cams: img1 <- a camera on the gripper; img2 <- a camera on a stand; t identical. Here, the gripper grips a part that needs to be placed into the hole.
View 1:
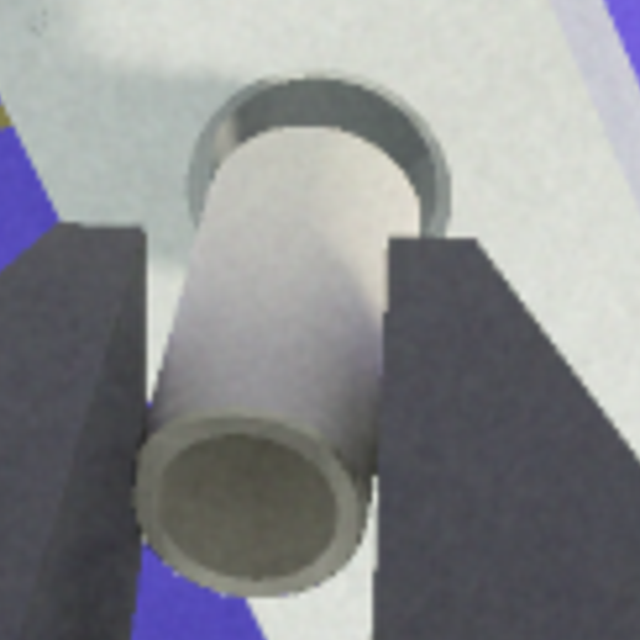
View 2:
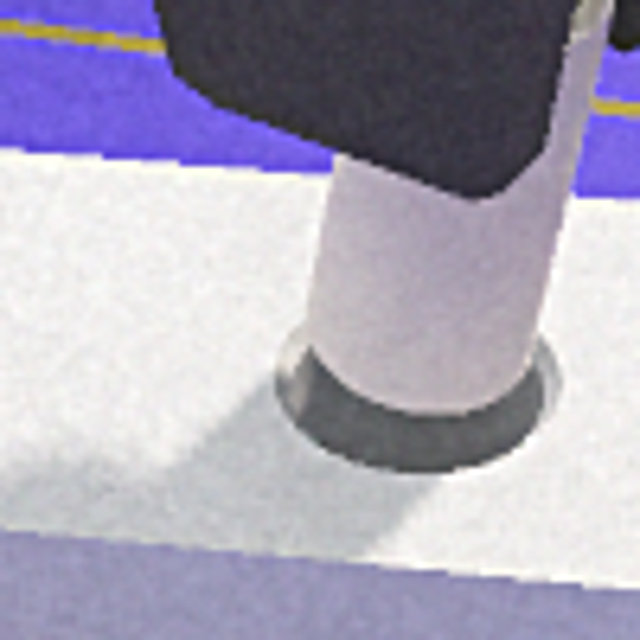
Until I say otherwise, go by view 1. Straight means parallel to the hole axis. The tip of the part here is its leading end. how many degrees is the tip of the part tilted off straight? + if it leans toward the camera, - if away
+10.1°
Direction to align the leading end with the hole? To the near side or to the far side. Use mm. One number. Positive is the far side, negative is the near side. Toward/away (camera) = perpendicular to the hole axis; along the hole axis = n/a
0.0
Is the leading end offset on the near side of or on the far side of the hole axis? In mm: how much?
0.0 mm
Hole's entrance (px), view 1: [319, 193]
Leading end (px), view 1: [313, 218]
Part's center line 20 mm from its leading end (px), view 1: [250, 492]
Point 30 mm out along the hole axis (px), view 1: [246, 506]
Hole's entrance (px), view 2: [417, 378]
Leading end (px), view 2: [418, 327]
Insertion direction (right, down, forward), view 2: [0.04, 0.85, 0.52]
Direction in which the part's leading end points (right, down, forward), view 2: [-0.09, 0.78, 0.62]
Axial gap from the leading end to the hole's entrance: 2.8 mm
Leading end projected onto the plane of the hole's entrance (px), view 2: [417, 378]
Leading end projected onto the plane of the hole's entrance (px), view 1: [319, 194]
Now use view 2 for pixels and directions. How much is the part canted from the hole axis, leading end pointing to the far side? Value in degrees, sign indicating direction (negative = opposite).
6.6
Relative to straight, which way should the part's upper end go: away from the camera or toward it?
Its upper end should go away from the camera.
